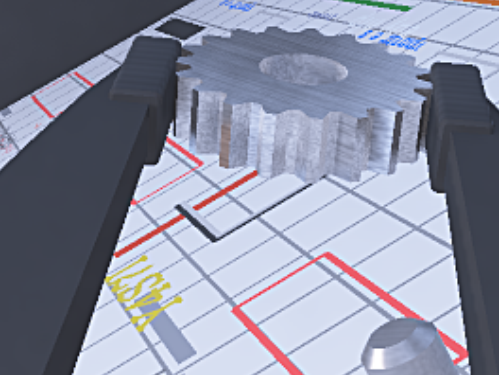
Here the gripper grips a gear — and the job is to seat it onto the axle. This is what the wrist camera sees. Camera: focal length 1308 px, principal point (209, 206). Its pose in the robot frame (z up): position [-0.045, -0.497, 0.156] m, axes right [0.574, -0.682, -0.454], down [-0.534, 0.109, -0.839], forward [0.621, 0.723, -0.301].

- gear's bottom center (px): (297, 128)
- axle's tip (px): (392, 332)
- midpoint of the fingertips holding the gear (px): (302, 83)
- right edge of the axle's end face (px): (416, 320)
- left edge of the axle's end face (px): (368, 344)
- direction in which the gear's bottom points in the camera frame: [-0.06, 0.90, 0.44]
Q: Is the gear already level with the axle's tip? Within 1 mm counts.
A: no
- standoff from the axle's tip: 30.9 mm
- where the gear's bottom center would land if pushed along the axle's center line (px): (392, 315)
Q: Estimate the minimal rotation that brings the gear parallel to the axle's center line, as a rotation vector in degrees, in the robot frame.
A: [-27, -14, 0]
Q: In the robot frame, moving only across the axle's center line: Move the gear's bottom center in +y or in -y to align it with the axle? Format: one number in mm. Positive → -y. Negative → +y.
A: 2.6
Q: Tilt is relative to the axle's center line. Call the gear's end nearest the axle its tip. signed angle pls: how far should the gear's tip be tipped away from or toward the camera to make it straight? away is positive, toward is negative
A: -10°
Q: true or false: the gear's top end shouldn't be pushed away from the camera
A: false
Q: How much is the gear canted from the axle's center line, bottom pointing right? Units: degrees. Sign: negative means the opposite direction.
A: -30
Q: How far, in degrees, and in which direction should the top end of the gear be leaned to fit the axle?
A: 30° to the left
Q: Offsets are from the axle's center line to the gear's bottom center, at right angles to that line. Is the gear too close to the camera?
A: No.
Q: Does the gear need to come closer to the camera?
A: Yes.
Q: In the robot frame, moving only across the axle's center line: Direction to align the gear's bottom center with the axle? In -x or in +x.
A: -x
